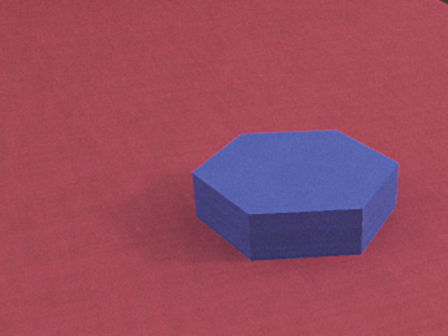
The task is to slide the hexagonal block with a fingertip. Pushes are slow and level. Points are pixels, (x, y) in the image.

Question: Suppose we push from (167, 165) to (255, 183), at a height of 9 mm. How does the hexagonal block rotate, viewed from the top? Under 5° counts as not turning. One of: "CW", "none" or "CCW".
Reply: none
